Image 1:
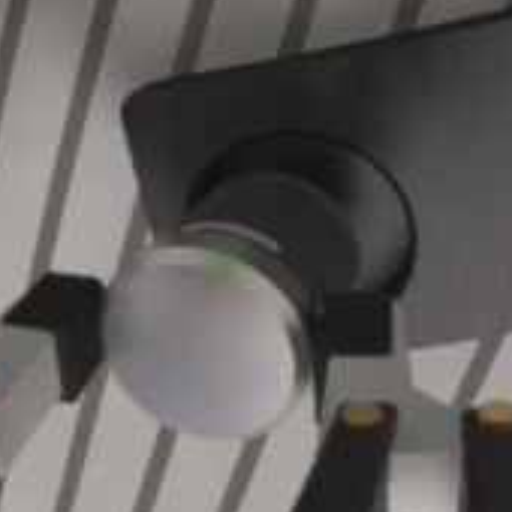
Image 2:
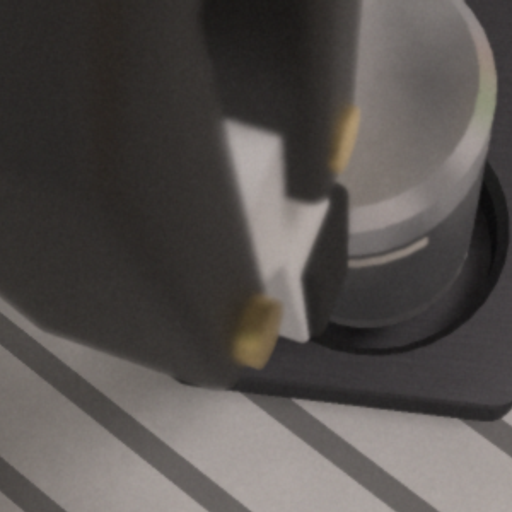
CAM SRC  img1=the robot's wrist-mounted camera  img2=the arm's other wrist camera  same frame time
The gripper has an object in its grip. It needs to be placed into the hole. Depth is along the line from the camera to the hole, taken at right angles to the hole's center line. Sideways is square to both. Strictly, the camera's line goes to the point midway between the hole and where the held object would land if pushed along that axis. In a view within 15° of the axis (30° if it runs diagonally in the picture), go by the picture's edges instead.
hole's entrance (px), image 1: (297,242)
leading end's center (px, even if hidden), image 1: (276,250)
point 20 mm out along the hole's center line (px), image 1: (278,284)
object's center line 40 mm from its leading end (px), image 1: (205,341)
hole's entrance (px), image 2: (374,226)
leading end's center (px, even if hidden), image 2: (369,233)
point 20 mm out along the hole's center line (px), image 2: (374,165)
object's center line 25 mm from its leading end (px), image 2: (357,163)
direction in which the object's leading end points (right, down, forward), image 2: [0.09, 0.14, 0.99]
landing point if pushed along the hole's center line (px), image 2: (369,243)
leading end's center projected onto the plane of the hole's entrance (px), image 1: (280,242)
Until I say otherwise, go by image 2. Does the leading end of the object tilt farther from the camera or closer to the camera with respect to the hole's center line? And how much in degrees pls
farther, 4°
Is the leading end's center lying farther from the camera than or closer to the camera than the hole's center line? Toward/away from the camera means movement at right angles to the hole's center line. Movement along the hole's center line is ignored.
closer
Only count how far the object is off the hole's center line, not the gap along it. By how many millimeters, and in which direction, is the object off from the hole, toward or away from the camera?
3.3 mm toward the camera
